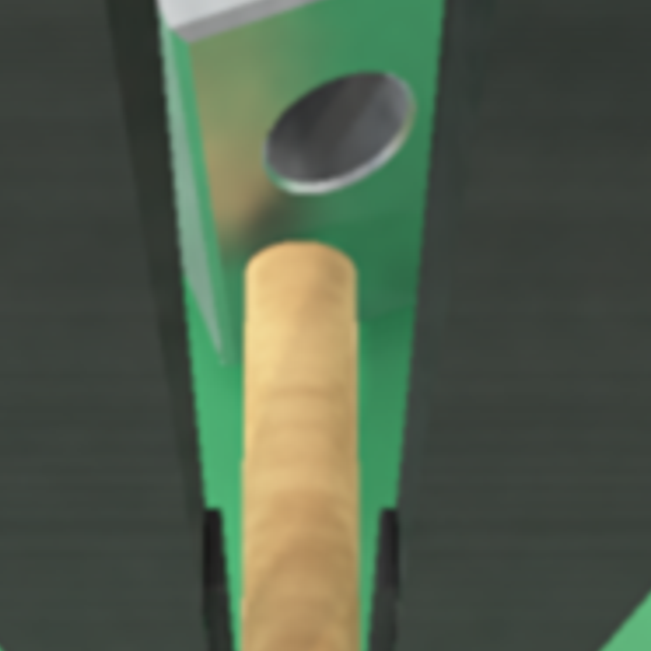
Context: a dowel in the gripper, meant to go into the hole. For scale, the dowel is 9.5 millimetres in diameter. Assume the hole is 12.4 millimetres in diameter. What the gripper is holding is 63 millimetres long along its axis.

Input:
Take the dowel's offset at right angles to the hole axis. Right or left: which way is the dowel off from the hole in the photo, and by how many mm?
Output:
Left, 7.8 mm
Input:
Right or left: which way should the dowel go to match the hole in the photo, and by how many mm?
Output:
Right, 7.8 mm
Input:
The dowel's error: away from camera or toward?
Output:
Away from the camera.
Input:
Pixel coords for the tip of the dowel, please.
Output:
[301, 275]
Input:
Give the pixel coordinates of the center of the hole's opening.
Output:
[339, 134]
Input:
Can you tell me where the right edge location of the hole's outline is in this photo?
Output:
[408, 99]
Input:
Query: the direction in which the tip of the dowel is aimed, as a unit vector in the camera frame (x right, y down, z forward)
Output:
[0.00, -0.94, 0.34]
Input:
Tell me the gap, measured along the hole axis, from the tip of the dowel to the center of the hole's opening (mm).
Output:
3.4
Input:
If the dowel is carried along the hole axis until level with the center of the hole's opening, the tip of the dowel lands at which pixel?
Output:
[287, 245]
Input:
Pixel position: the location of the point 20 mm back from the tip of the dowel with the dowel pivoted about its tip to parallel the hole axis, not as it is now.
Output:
[385, 465]
